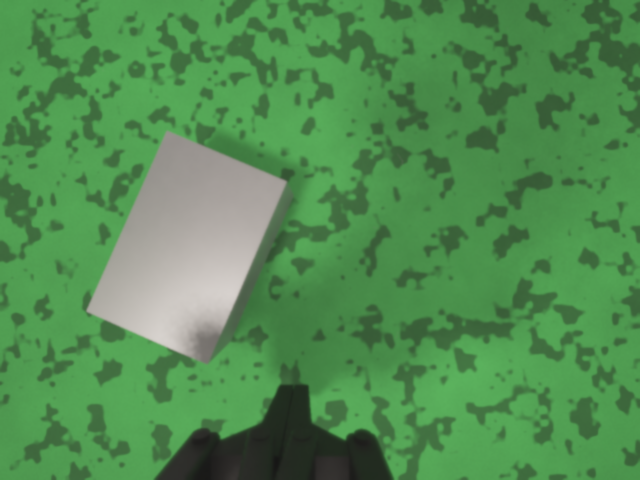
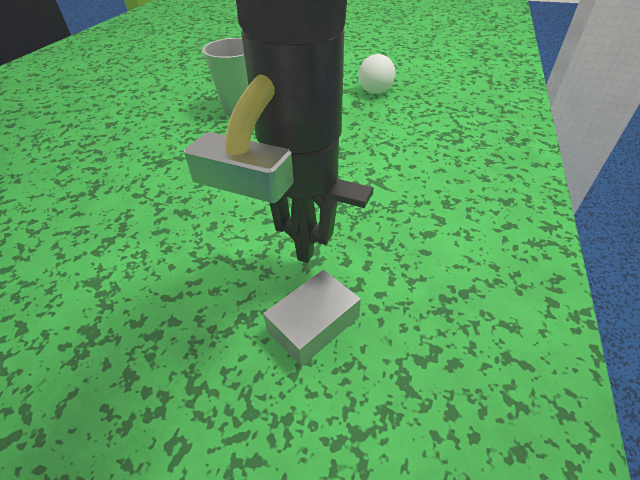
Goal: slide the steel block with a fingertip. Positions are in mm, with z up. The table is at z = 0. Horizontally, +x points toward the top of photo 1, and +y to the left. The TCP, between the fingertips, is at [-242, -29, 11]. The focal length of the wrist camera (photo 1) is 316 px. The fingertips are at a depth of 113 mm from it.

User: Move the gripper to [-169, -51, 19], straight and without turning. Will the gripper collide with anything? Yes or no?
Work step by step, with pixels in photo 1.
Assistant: Path of the gripper's tip: [293, 402] to [355, 194]
Height above the table: 11 mm to 19 mm
Nothing is in the way.
Answer: No

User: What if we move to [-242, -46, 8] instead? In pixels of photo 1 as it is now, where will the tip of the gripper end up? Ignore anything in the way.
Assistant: [340, 398]
